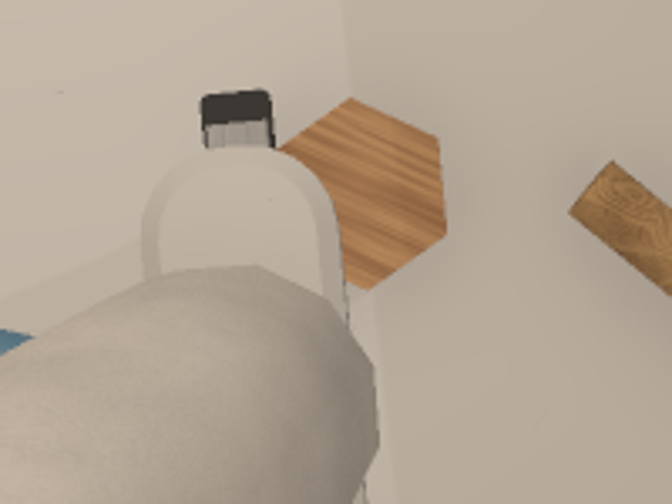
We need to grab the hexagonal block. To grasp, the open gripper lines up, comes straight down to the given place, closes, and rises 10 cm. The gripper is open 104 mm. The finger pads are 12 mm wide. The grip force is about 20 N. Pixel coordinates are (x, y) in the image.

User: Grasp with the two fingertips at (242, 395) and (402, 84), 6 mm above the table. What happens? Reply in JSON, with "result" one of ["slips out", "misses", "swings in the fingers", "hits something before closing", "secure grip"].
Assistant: {"result": "secure grip"}
